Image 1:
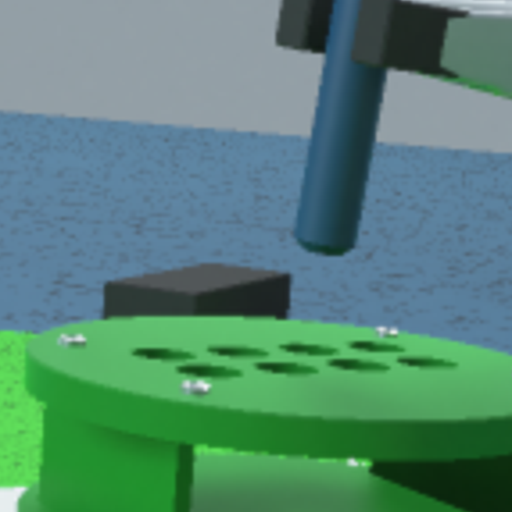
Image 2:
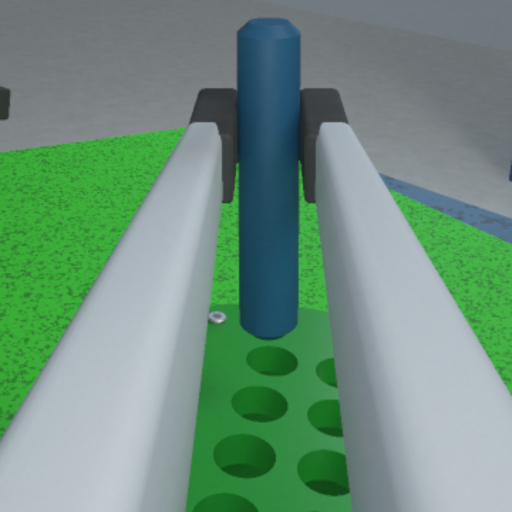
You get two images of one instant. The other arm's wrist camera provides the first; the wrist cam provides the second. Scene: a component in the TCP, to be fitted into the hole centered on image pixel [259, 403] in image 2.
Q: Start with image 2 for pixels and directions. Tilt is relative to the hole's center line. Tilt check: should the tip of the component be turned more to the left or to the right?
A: left
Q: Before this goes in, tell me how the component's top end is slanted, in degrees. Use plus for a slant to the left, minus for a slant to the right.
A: +5°
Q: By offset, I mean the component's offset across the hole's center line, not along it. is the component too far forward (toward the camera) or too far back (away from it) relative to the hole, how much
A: too far forward, 6 mm
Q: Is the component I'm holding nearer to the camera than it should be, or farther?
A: It's nearer than it should be.
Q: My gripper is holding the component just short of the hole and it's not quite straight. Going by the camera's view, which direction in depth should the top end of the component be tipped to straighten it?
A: Away from the camera
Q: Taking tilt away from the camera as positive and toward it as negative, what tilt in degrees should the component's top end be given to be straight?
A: +3°
